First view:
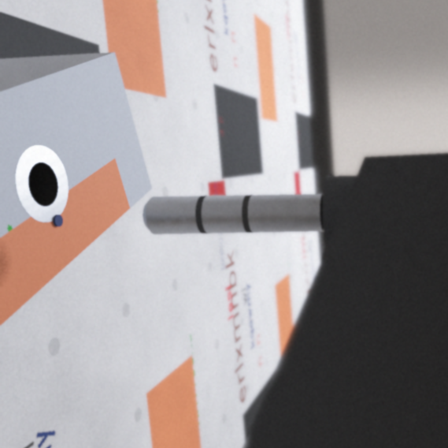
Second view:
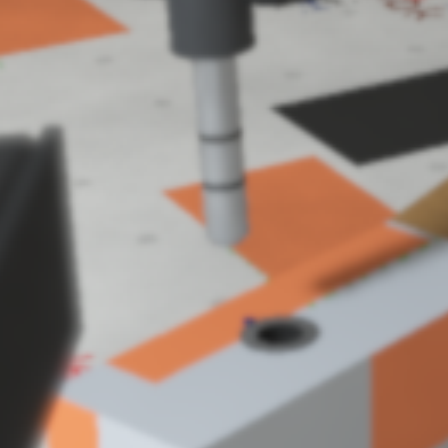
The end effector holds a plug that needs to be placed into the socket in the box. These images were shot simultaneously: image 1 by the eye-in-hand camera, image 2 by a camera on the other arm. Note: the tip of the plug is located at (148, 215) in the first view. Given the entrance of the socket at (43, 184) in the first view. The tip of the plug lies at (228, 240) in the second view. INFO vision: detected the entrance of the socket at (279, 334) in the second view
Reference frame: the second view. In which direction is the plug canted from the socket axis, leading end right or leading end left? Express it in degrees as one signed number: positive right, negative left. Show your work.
Leading end at (228, 240)
30 mm back along its center line: (213, 46)
If it were straight, that would be at (221, 46)
The difference has a component of 8.0 px left
At about 7.09 px/mm, that's 8.0 / 7.09 = 1.1 mm
Its tail end leans asin(1.1 / 30) = 2° that way, so its leading end points right
So: 2

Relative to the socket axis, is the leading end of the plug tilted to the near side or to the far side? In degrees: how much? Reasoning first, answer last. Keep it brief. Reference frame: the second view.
If it were straight, the plug would be seen about 66° from end-on
It's seen about 67° from end-on
Its tail end leans 67 - 66 = 1° to the far side, so its leading end points to the near side
So: near side, 1°

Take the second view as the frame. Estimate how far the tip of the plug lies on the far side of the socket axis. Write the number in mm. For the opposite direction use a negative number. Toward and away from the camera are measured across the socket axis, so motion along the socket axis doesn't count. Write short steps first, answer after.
The second view: leading end at (228, 240), socket at (279, 334)
The first view: leading end at (148, 215), socket at (43, 184)
Let g be the gap along the axis, d the offset away from the second view's camera, and s the offset to the right in the second view
s ≈ -7.1 mm
In the second view it looks 14.0 mm out along the axis: 0.89 g + 0.45 d + 0.01 s = 14.0
In the first view it looks 6.0 mm across the axis (down is positive): 0.91 d - 0.42 s = 6.0
Solving: g = 14.1 mm, d = 3.3 mm
So: 3.3
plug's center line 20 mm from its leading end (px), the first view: (268, 213)
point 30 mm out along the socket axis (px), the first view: (230, 175)
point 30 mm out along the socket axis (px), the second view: (274, 144)
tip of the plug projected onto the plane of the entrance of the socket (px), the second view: (231, 326)
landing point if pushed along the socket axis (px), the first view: (67, 219)

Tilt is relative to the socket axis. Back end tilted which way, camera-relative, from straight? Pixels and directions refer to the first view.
Away from the camera.

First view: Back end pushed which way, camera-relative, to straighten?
Toward the camera.
